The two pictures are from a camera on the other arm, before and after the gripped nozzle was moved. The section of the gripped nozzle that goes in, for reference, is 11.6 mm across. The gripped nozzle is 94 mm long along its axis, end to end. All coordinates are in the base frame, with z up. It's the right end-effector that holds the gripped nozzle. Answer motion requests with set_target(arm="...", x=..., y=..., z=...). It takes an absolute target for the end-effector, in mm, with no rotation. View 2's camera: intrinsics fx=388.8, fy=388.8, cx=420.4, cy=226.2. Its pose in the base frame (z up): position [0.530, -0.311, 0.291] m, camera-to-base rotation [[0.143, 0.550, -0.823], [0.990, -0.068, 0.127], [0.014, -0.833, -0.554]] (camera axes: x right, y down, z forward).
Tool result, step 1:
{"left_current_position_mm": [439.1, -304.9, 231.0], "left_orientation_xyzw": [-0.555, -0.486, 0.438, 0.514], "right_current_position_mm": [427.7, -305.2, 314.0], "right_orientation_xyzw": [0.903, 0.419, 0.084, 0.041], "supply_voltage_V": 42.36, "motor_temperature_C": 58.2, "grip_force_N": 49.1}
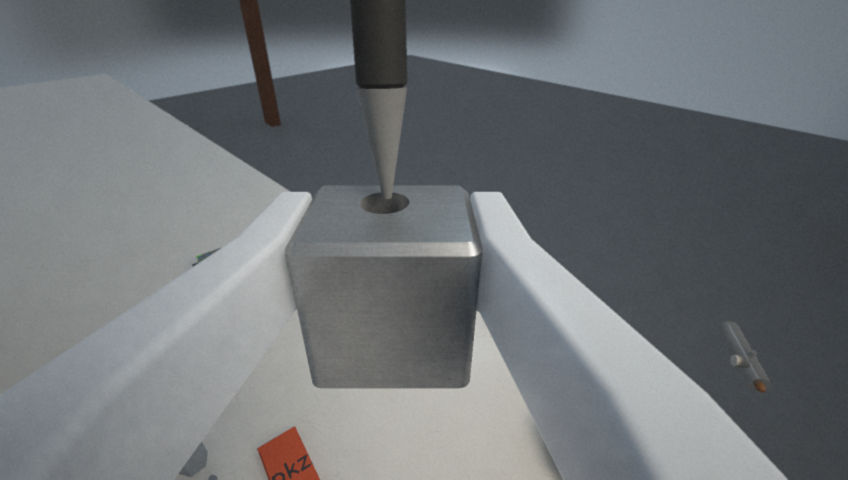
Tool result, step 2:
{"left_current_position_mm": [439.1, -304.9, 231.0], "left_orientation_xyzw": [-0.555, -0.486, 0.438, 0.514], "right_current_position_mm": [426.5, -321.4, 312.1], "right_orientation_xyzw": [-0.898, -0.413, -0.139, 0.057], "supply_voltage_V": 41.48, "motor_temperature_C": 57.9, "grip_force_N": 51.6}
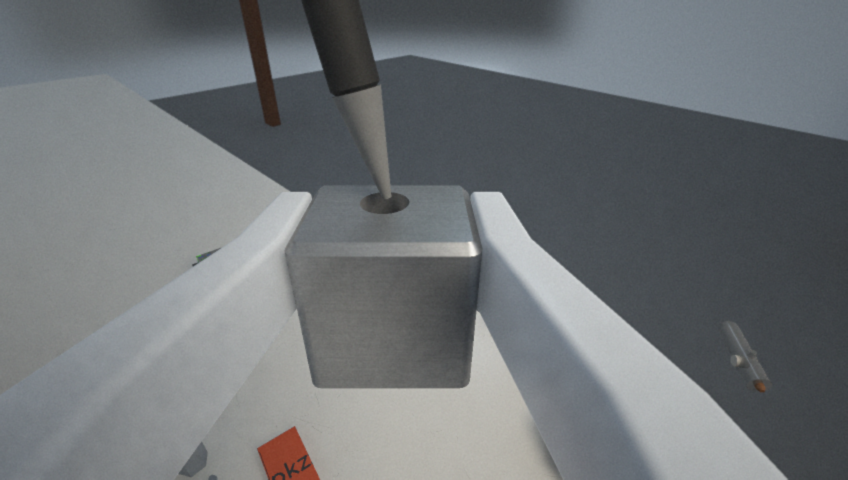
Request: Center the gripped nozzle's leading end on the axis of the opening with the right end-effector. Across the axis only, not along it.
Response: set_target(arm="right", x=428.3, y=-322.1, z=312.2)

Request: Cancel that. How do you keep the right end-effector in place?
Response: set_target(arm="right", x=426.5, y=-321.4, z=312.1)

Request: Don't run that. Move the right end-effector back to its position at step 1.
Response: set_target(arm="right", x=427.7, y=-305.2, z=314.0)
